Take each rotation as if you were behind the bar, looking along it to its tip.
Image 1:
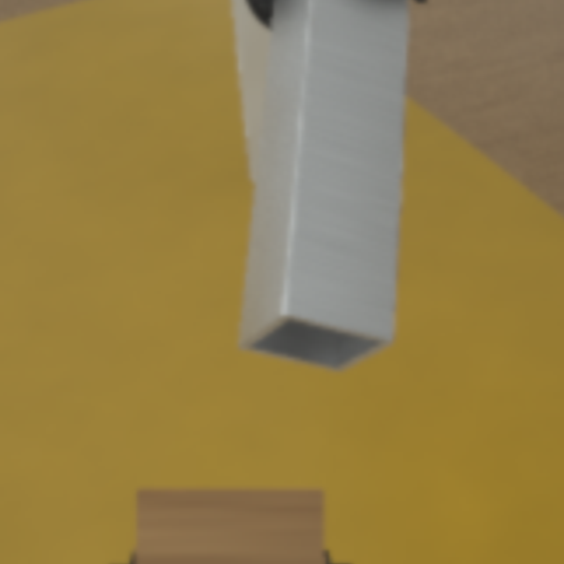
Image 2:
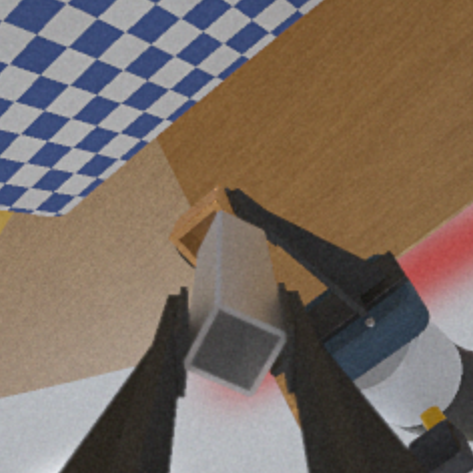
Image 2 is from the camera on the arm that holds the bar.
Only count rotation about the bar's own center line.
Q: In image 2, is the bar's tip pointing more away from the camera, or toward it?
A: away
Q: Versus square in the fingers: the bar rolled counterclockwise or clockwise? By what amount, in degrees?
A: clockwise, 28°
